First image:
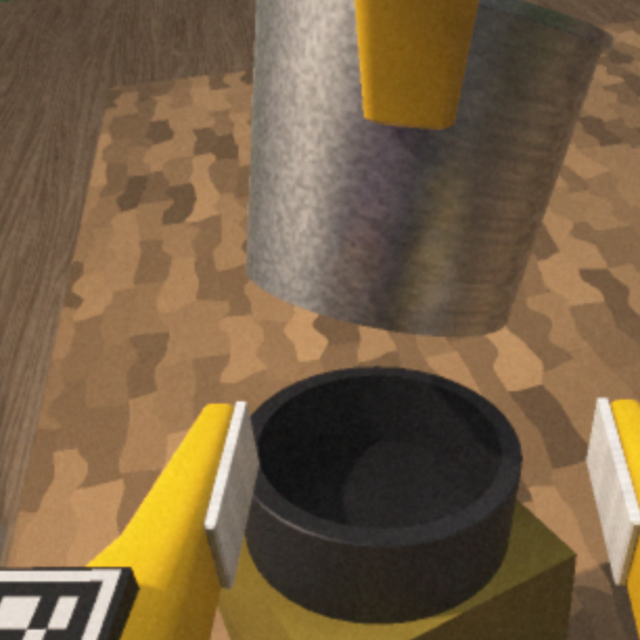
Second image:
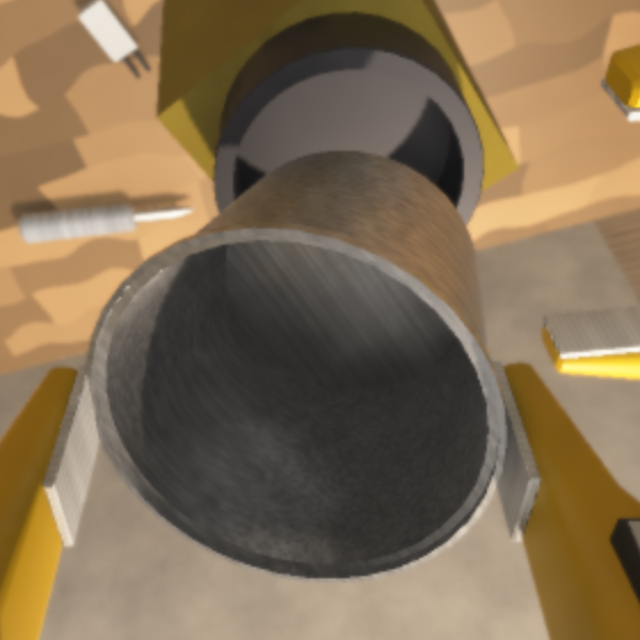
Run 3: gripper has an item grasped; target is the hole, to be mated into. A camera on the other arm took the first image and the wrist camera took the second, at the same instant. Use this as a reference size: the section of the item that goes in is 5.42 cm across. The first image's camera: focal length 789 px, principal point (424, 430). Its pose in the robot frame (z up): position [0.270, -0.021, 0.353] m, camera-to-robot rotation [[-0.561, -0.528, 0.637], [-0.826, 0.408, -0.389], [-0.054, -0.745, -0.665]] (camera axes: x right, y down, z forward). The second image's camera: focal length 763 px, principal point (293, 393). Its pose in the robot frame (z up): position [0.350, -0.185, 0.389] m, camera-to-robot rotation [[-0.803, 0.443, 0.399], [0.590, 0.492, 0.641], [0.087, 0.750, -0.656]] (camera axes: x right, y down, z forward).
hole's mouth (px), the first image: (381, 442)
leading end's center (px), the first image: (379, 290)
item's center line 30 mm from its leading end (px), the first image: (408, 138)
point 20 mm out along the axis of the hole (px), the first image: (383, 370)
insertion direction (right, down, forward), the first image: [-0.06, 0.79, 0.61]
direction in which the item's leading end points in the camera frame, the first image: [-0.21, 0.89, 0.40]
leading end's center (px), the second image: (346, 280)
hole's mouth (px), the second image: (348, 187)
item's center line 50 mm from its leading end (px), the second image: (290, 416)
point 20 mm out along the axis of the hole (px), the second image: (353, 229)
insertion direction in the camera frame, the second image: [-0.01, -0.68, 0.74]
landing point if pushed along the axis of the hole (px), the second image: (337, 192)
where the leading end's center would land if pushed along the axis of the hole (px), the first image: (376, 435)

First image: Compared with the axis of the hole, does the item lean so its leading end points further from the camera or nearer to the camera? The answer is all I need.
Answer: nearer

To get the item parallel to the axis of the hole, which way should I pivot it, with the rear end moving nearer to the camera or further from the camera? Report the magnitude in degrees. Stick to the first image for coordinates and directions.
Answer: nearer, 13°

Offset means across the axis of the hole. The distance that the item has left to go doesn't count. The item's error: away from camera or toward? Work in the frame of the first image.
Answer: Away from the camera.

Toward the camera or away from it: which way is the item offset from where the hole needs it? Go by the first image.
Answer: Away

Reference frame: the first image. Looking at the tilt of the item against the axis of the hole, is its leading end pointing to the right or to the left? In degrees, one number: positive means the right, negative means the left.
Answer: -9

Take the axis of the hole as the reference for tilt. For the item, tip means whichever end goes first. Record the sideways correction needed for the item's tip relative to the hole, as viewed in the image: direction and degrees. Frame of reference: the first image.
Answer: Right, 9°
